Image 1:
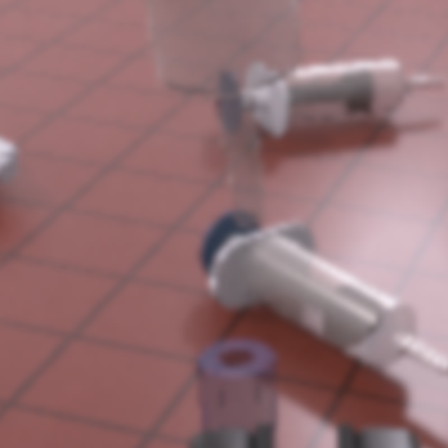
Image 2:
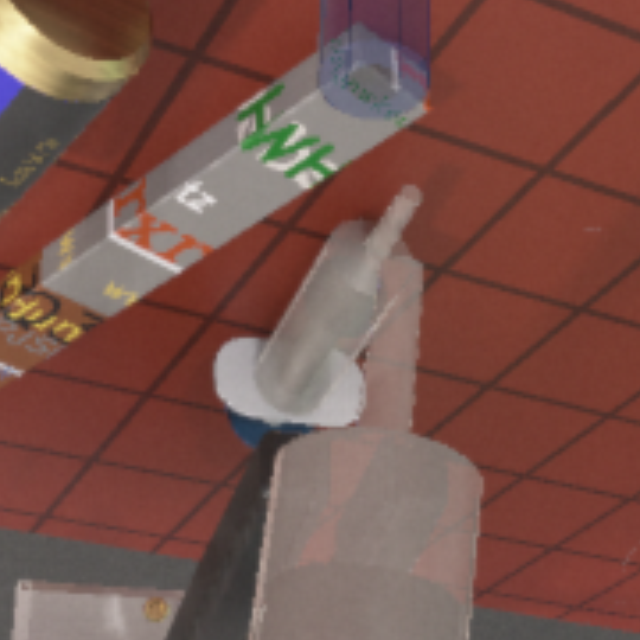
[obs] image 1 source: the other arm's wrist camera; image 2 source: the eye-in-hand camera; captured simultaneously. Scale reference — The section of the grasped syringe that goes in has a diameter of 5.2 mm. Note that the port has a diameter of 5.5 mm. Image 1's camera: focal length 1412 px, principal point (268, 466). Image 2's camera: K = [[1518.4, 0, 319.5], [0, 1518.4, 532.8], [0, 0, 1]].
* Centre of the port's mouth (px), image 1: (236, 357)
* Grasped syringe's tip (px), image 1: (251, 220)
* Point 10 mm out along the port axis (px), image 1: (232, 295)
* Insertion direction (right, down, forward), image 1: [0.03, 0.83, 0.55]
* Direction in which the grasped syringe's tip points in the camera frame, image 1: [0.12, 0.79, 0.60]
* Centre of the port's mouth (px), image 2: (373, 84)
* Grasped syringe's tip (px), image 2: (402, 268)
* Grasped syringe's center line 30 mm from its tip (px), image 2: (368, 558)
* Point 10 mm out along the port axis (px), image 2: (372, 162)
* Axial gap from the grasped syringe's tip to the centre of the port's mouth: 21.6 mm
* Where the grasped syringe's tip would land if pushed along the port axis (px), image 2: (403, 92)
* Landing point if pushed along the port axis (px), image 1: (257, 359)
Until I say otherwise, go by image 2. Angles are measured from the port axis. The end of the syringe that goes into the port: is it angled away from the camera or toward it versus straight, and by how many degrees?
Toward the camera, 2°
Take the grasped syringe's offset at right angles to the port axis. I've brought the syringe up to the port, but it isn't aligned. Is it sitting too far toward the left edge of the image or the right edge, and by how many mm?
The right edge, 3.0 mm
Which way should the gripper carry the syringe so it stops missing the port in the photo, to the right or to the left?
It should carry it to the left.
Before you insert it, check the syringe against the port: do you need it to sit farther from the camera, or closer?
Closer
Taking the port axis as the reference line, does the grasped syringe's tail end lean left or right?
Left
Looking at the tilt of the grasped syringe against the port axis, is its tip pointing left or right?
Right
